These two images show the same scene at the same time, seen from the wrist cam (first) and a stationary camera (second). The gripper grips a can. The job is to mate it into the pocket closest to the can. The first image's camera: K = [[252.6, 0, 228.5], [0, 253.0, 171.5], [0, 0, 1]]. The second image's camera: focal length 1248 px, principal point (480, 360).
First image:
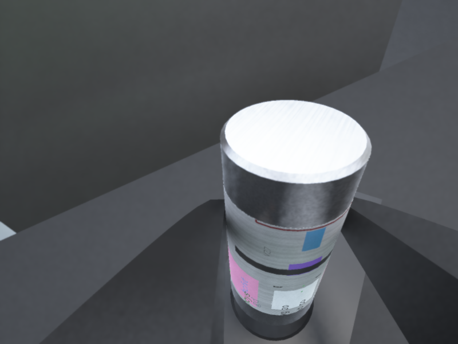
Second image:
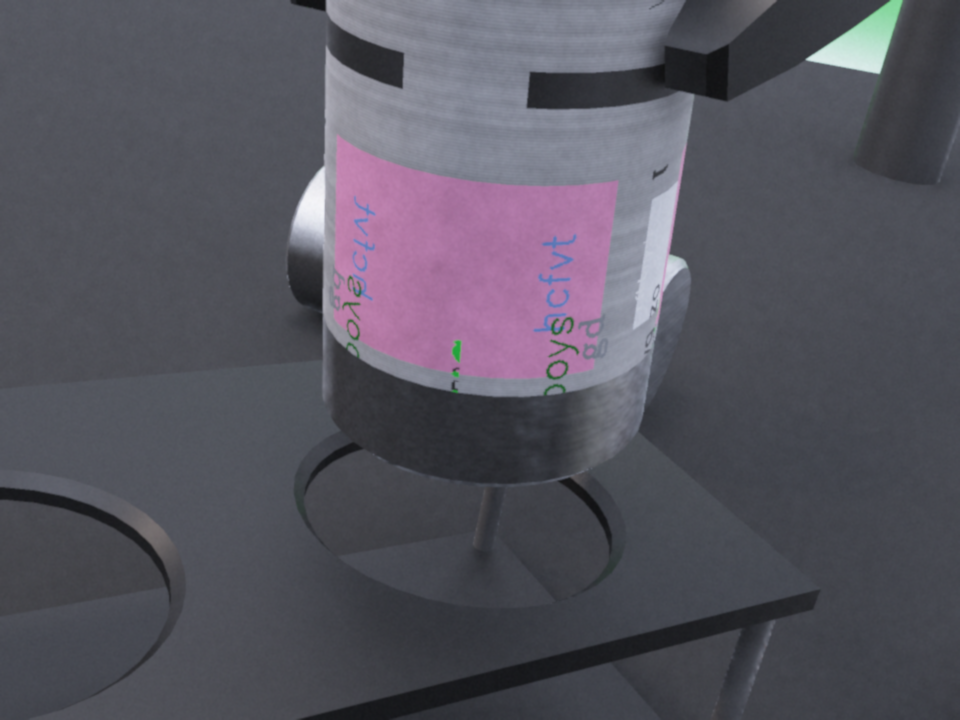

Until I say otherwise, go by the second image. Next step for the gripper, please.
Tilt the can's top 6° right and 4° farther from the camera, pivoting on its leading end. Then guide it straight in.
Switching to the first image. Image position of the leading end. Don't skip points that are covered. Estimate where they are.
(271, 281)
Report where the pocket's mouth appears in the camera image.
(271, 292)
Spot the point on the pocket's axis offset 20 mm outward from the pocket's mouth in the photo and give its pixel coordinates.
(271, 281)
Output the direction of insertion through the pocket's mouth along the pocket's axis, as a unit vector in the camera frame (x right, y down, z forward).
[0.11, 0.69, 0.72]
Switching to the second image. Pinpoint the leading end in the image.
(482, 401)
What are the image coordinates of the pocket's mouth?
(461, 501)
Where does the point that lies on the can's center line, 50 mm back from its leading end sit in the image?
(507, 111)
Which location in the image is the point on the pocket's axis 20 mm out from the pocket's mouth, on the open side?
(482, 401)
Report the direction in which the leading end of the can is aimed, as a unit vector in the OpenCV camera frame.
[-0.07, 0.87, 0.49]
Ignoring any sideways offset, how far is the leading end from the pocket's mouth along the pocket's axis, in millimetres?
19.9 mm
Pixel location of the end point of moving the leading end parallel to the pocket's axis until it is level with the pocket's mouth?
(461, 501)
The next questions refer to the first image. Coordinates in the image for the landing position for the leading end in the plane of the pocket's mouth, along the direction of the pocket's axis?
(271, 292)
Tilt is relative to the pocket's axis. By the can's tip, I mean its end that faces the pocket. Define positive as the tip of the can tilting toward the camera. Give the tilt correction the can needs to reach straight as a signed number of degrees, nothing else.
-6
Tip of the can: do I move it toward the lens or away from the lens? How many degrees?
Away from the lens, 6°
